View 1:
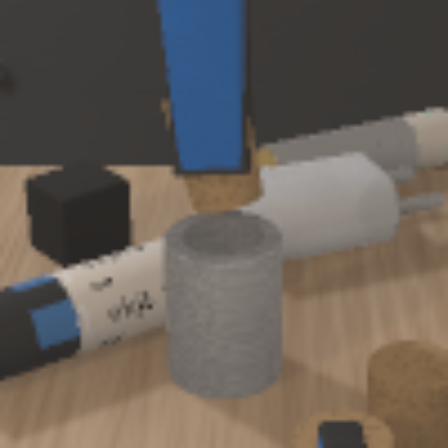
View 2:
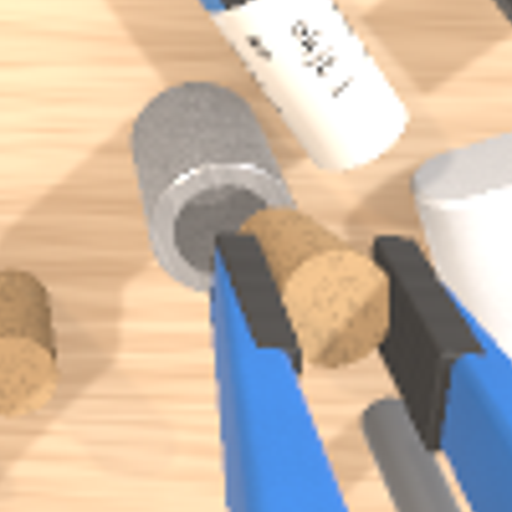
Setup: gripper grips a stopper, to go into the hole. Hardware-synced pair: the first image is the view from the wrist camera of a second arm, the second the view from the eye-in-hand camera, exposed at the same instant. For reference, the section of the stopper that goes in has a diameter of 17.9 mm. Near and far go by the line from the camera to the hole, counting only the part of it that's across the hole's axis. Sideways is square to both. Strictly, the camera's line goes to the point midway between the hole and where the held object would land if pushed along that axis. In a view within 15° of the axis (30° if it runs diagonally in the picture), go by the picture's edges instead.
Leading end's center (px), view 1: [228, 200]
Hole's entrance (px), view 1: [222, 235]
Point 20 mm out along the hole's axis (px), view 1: [220, 154]
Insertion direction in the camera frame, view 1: [0.03, 0.92, 0.38]
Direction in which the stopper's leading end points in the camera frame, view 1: [0.23, 0.95, 0.23]
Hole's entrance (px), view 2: [224, 231]
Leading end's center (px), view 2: [277, 252]
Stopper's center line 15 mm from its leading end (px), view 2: [310, 284]
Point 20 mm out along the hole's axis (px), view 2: [245, 295]
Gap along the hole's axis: 4.9 mm
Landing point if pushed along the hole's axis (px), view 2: [271, 237]
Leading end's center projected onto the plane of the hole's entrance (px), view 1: [228, 219]
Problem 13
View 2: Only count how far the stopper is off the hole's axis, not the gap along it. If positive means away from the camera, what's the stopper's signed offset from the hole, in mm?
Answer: +4.1 mm
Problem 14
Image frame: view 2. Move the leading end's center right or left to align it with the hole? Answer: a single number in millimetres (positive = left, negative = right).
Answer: 7.6
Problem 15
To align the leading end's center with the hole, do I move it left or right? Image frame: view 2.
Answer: Left
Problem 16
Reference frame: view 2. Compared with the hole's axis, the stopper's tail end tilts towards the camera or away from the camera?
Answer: Towards
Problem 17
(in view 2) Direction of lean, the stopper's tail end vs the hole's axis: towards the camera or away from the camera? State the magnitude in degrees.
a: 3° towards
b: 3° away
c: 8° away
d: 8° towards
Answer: d
